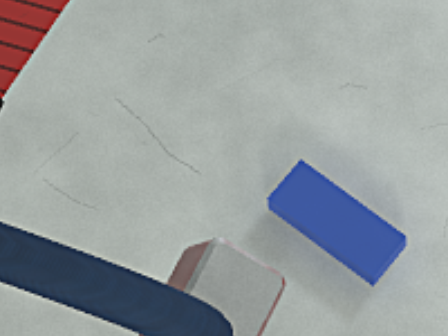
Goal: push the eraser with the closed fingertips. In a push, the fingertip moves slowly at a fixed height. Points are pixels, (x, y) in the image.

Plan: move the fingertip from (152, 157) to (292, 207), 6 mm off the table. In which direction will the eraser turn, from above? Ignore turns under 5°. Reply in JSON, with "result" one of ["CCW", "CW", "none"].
{"result": "none"}
